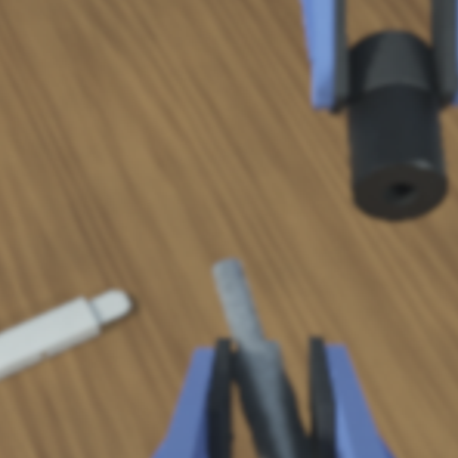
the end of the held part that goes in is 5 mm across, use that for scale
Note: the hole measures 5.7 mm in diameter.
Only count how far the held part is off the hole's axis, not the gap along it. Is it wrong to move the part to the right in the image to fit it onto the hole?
No
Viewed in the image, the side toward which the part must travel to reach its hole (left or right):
Right
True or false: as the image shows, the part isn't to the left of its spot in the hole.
False
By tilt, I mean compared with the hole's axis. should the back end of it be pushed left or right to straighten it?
left
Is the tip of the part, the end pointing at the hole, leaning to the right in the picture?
No
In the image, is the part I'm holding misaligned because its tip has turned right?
No
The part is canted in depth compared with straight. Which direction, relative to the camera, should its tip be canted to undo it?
Away from the camera
